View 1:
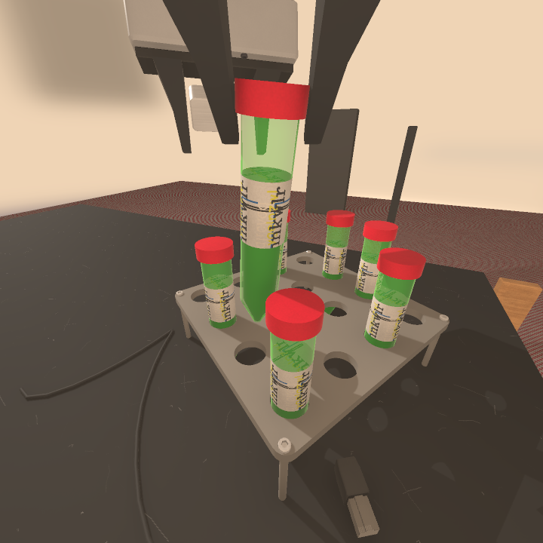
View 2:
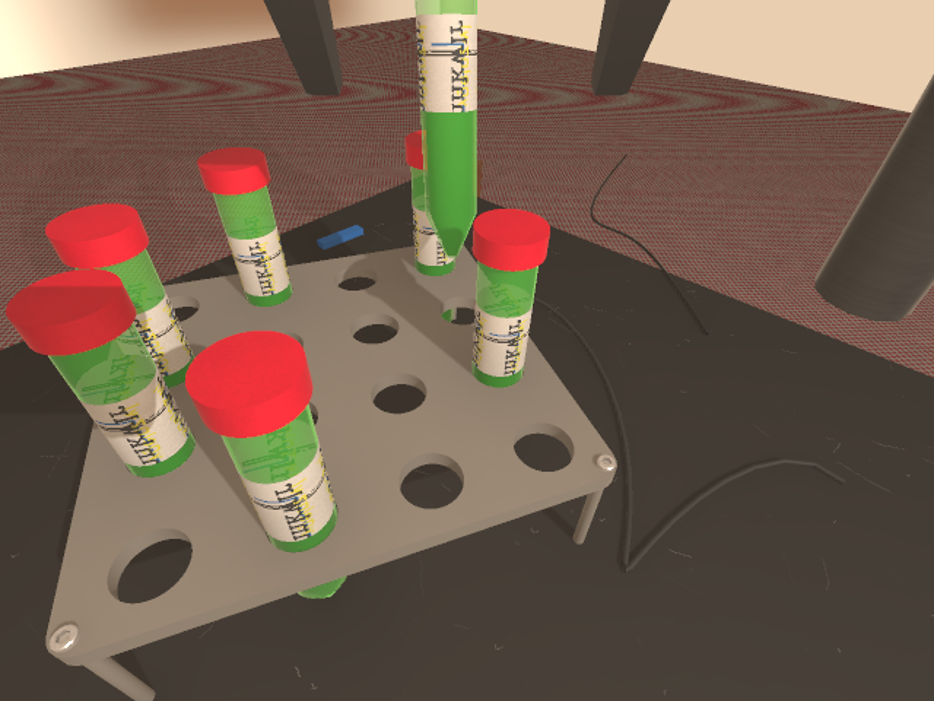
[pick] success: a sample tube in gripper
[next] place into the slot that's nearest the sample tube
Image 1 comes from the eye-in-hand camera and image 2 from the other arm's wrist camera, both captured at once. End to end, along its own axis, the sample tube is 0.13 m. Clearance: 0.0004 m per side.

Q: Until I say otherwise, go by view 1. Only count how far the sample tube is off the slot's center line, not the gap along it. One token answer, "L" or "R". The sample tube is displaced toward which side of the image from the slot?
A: R
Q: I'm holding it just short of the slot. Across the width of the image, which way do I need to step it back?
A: To the left.
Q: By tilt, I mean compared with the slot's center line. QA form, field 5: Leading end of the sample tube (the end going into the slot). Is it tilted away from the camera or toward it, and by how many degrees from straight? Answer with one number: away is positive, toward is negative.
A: 9°
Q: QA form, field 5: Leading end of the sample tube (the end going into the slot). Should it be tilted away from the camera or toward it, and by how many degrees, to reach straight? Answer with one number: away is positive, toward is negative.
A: -9°
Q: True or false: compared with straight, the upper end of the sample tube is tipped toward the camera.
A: True
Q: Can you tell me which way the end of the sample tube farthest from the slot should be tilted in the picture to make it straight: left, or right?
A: Left
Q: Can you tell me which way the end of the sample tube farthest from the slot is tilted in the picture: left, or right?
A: Right
